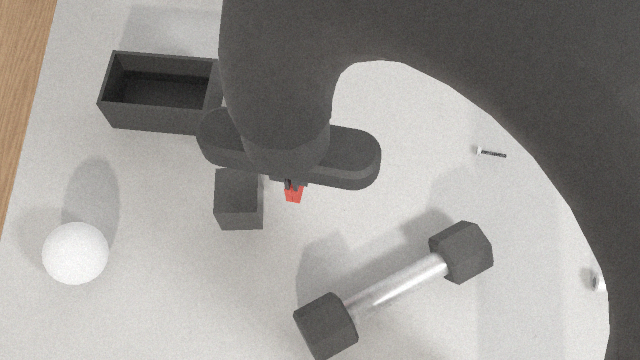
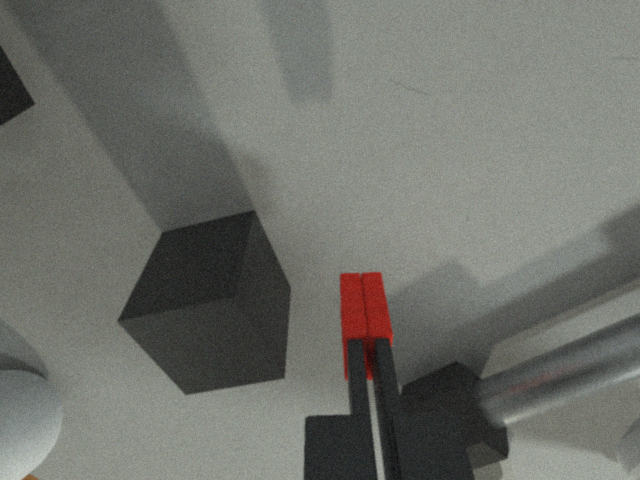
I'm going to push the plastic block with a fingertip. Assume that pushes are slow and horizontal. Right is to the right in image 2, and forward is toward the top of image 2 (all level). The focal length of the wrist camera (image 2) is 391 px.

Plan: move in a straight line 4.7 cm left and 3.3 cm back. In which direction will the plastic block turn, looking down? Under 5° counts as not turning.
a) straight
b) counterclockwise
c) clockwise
c

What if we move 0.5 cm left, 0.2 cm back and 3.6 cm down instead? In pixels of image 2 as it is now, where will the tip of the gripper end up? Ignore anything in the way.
(341, 236)

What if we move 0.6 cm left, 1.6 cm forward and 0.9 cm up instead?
(346, 280)

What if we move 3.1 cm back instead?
(354, 349)
